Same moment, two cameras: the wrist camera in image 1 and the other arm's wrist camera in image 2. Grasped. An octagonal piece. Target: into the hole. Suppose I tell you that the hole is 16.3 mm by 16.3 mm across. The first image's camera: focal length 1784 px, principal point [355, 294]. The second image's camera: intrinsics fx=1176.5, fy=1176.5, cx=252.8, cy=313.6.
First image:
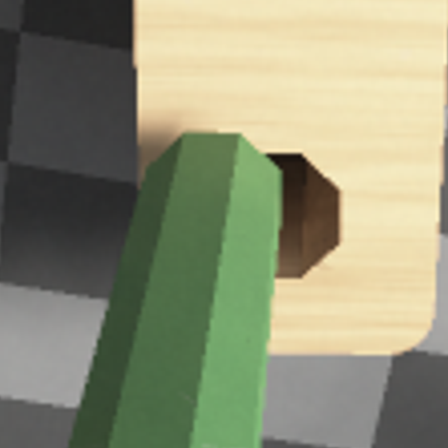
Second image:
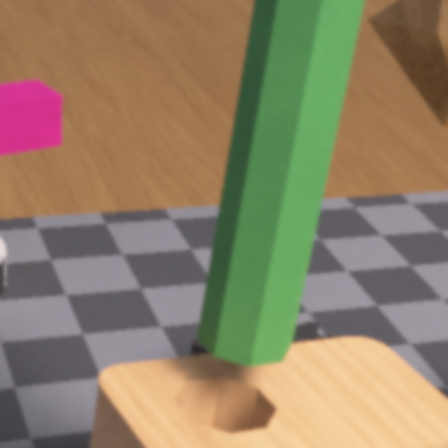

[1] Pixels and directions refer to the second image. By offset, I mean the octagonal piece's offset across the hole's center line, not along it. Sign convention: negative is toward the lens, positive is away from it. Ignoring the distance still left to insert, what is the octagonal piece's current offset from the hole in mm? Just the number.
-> 8.7
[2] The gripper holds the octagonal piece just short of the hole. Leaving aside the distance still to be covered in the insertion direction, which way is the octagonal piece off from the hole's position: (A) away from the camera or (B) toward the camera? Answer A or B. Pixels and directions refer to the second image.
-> A
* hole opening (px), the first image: [273, 216]
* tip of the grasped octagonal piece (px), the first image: [213, 194]
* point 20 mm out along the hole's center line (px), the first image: [266, 287]
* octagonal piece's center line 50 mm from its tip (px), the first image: [175, 404]
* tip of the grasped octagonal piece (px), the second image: [244, 342]
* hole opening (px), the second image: [225, 404]
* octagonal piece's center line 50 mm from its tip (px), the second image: [299, 56]
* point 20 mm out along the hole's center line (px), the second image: [245, 298]
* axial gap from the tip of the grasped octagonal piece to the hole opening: 7.6 mm
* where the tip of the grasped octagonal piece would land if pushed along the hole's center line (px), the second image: [237, 380]
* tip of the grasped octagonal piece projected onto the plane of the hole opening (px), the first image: [217, 170]
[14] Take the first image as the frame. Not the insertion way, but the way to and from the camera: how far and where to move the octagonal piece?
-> 4.9 mm farther from the camera
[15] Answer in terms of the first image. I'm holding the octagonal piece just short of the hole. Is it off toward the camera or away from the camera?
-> It's off toward the camera.
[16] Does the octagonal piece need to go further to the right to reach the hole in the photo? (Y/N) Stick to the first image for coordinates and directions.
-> Y
